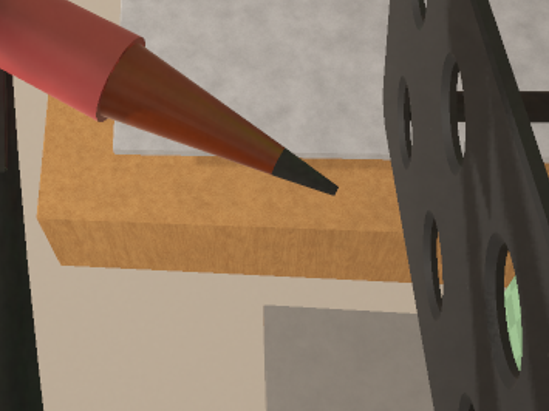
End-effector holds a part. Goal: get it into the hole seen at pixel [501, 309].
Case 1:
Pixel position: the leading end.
(336, 191)
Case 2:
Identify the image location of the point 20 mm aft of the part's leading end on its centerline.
(158, 99)
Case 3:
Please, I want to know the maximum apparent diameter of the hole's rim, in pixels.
137 px
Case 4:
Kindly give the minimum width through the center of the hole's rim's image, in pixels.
30 px
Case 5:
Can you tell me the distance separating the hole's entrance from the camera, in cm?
10.7 cm
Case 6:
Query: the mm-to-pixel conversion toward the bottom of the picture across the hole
11.4
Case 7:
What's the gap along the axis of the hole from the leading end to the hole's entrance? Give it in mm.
13.7 mm
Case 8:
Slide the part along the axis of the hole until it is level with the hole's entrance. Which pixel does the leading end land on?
(488, 195)
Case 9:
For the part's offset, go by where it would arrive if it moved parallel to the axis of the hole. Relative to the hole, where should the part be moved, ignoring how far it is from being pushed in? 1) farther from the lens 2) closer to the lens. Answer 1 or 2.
2
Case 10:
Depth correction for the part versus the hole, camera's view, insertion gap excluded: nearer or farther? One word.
nearer
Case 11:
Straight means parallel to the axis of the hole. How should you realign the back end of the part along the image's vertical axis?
Tilt it down
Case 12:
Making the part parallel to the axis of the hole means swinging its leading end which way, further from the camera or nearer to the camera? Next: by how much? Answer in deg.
Further, 5°
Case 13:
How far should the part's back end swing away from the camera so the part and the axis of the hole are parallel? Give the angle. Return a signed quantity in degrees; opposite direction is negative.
-5
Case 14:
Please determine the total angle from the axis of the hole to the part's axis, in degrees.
28°
